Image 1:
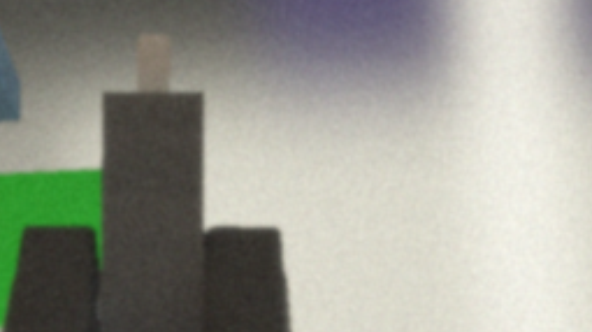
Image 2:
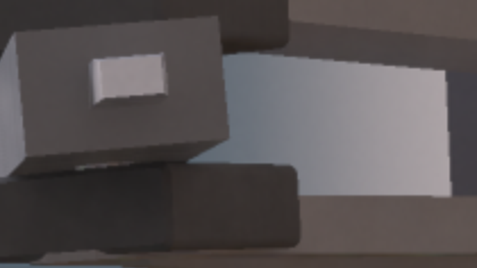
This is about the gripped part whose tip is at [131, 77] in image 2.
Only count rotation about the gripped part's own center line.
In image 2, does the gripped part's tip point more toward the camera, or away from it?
toward

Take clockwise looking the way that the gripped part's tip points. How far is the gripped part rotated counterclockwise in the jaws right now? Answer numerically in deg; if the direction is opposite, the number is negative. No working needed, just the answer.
-2.5

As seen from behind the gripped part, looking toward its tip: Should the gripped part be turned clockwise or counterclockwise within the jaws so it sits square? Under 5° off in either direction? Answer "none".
none
